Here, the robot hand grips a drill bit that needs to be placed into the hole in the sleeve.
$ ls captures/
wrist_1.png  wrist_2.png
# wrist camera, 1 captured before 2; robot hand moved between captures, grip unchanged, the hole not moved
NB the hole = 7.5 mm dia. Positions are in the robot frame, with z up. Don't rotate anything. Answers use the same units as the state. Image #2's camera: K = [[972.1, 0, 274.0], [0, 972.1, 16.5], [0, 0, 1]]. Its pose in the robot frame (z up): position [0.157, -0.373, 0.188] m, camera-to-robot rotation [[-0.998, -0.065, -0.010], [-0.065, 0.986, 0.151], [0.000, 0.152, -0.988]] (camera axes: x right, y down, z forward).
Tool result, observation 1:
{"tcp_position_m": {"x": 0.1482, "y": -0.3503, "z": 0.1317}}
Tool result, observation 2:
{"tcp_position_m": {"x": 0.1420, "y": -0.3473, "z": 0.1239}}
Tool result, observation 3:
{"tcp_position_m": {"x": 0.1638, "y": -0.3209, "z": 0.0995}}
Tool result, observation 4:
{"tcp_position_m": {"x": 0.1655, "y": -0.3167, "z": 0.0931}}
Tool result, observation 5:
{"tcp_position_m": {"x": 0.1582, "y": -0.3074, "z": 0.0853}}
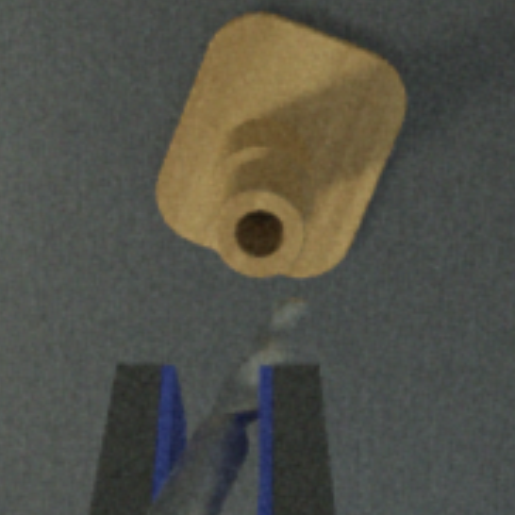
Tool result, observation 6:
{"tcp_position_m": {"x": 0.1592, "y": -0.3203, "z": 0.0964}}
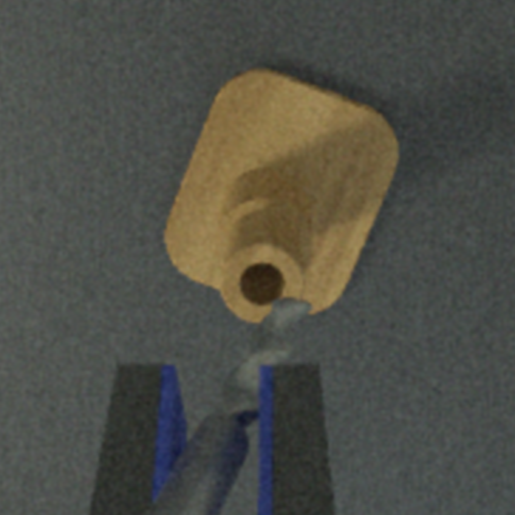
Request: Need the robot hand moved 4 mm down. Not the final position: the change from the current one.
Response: {"x": 0.0000, "y": 0.0000, "z": -0.0040}
